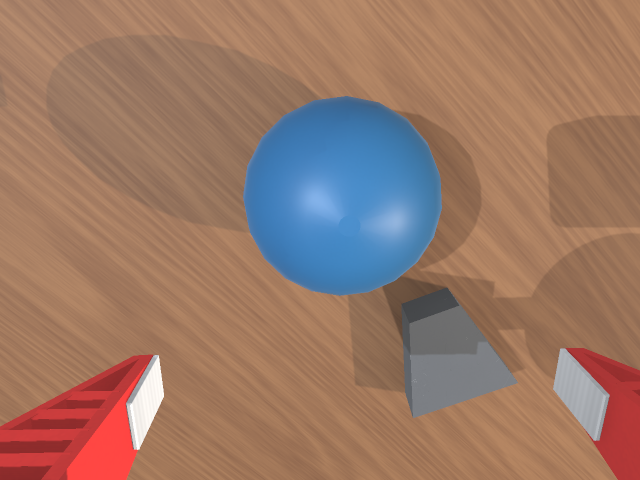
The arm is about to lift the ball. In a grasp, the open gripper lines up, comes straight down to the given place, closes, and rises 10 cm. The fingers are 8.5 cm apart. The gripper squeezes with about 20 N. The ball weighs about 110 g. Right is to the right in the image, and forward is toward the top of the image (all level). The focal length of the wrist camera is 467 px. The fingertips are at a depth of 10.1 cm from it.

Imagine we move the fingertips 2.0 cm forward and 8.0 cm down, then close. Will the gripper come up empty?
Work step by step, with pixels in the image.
Open fingertips: (223, 197) and (456, 194)
Their height above the table: 3.6 cm
Way in: clear.
The fingers overlap it by 3.5 cm from their tips.
Width at the pads: 7.1 cm
Once gripped, the pads press on it head-on.
Weight: about 110 g
Center of mass: (341, 197), 0.1 cm horizontally from the middle of where it's gripped
The pads can hold that.
Answer: No
